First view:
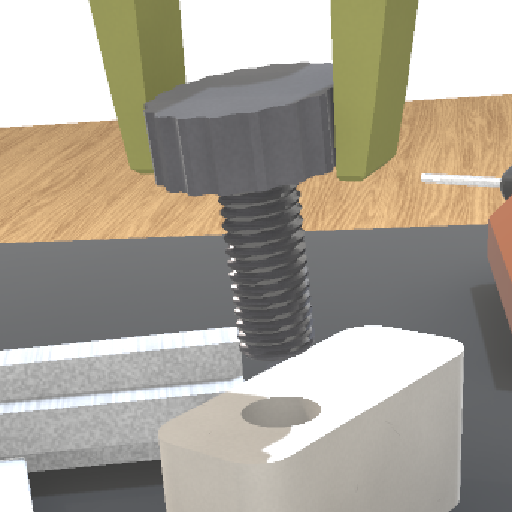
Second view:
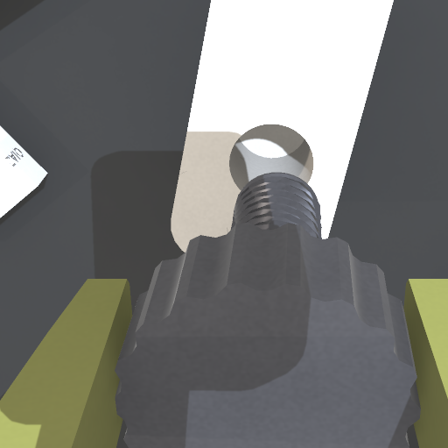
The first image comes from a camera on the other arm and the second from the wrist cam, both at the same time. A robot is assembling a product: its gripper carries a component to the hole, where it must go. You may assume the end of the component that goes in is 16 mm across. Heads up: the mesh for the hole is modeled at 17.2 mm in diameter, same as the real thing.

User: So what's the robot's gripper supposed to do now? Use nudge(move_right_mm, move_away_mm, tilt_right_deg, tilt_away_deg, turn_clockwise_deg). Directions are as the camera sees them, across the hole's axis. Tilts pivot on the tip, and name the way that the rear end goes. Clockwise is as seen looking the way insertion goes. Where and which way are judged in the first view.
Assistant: nudge(0.0, 2.9, 4, 4, 0)
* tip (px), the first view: (277, 345)
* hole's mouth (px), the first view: (281, 411)
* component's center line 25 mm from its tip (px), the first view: (263, 227)
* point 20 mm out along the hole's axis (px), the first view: (276, 321)
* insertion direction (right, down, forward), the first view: [0.10, 0.87, 0.48]
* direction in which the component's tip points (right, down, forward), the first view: [0.17, 0.84, 0.52]
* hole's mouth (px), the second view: (271, 164)
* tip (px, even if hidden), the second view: (277, 208)
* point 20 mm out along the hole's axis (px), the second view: (270, 204)
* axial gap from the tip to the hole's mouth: 15.8 mm
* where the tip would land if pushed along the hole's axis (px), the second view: (277, 176)
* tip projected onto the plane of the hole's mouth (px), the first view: (281, 416)
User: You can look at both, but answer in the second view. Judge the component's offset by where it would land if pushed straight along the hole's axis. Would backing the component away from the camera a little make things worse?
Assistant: Yes
